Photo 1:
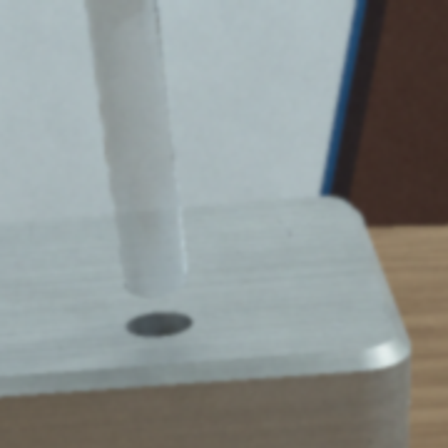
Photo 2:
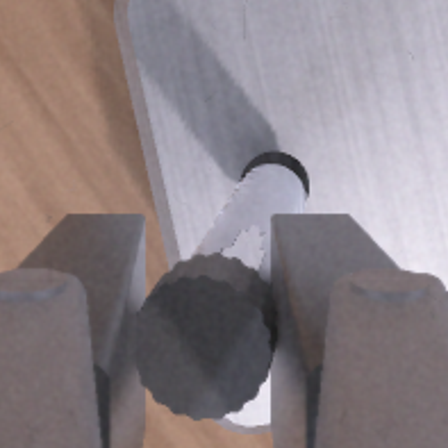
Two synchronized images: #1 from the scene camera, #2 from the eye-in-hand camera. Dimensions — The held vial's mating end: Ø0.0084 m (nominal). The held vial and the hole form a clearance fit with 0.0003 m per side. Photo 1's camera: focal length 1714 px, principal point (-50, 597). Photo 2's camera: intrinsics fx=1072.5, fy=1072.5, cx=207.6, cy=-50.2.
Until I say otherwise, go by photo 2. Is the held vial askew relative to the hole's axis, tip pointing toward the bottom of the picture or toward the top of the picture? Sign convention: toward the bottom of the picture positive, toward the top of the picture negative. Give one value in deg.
1.4
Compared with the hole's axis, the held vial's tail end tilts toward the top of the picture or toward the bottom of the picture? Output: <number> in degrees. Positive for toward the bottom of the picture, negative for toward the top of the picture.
-1.4
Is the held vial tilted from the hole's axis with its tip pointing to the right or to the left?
right
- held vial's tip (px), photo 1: (155, 283)
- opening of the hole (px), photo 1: (159, 324)
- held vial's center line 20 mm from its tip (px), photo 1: (137, 139)
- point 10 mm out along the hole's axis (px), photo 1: (154, 251)
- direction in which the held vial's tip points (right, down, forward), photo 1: [0.18, 0.77, 0.61]
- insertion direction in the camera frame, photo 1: [0.11, 0.86, 0.49]
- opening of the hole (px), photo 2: (274, 186)
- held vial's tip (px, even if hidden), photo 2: (272, 196)
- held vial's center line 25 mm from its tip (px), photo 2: (247, 248)
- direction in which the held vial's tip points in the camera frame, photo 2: [0.16, 0.02, 0.99]
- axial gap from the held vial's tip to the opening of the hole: 6 mm
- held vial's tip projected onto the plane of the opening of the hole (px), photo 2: (269, 186)
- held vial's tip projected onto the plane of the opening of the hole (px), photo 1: (157, 326)
